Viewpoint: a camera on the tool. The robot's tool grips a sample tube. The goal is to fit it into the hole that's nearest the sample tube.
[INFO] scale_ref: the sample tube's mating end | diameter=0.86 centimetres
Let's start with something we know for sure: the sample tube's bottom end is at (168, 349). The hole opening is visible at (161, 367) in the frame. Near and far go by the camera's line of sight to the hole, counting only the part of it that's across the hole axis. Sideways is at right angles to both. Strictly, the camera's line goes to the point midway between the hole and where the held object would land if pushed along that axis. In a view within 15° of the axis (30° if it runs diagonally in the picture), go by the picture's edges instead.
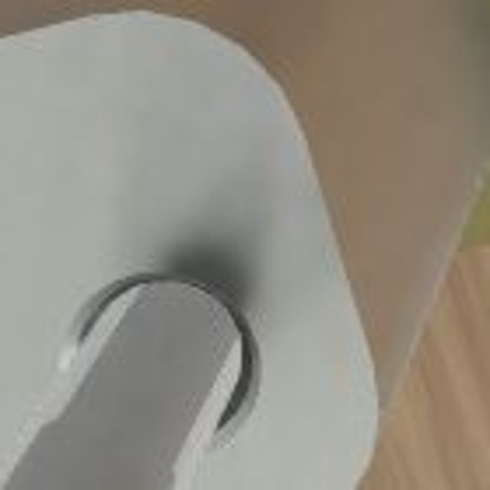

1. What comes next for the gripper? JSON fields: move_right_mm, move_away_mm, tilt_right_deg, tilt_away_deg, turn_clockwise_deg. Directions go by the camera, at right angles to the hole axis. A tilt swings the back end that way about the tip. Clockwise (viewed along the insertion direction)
{"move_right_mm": 0.2, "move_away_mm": 2.9, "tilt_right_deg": -1, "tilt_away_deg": 7, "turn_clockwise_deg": 0}
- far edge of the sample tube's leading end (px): (133, 407)
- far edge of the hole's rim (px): (117, 438)
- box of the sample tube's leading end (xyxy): [100, 282, 237, 415]
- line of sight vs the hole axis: 30°
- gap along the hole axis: 3.1 mm
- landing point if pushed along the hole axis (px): (183, 325)
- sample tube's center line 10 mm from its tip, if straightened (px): (116, 433)
